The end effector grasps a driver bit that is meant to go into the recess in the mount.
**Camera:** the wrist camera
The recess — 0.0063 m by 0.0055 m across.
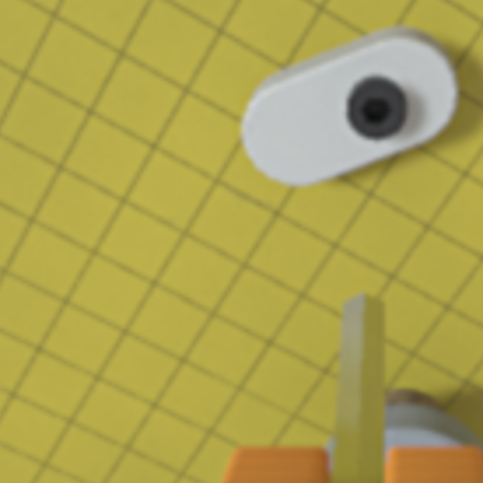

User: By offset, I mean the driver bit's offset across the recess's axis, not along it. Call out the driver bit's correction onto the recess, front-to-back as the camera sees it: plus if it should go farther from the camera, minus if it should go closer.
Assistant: +6 mm

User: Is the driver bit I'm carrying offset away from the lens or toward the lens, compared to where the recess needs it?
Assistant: It's offset toward the lens.

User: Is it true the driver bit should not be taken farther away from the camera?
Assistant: No
